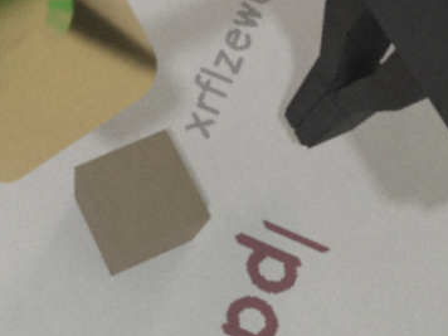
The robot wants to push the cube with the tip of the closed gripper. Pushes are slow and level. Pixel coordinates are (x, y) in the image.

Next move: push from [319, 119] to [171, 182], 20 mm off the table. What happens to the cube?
It slides along with almost no turn.
